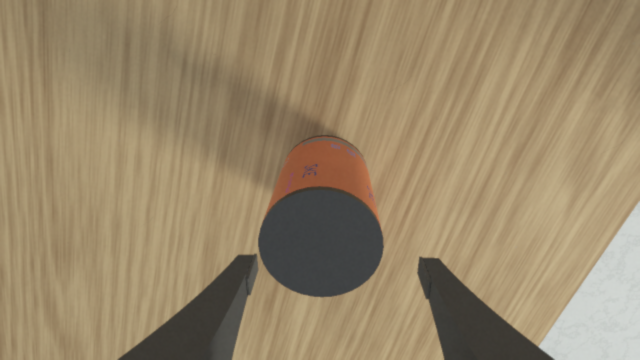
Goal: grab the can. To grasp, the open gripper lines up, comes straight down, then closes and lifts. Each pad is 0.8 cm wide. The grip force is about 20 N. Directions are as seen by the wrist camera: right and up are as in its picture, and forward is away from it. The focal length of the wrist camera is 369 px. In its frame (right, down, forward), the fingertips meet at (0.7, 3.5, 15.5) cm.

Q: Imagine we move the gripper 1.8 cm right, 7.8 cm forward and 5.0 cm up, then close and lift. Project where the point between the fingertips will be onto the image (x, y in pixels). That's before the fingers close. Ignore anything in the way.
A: (360, 155)

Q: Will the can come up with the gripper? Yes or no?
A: No

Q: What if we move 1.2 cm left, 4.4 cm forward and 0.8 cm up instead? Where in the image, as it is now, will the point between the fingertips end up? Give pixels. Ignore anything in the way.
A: (310, 230)

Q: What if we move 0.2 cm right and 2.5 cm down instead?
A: (342, 321)

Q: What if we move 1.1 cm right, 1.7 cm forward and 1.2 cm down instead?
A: (358, 280)

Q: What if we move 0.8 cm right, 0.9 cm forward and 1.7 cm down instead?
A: (353, 297)

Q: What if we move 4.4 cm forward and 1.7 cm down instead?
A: (333, 276)

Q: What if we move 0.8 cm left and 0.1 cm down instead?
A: (317, 264)

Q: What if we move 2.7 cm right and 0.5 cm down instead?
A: (401, 274)

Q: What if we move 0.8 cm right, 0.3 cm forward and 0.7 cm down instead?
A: (356, 278)
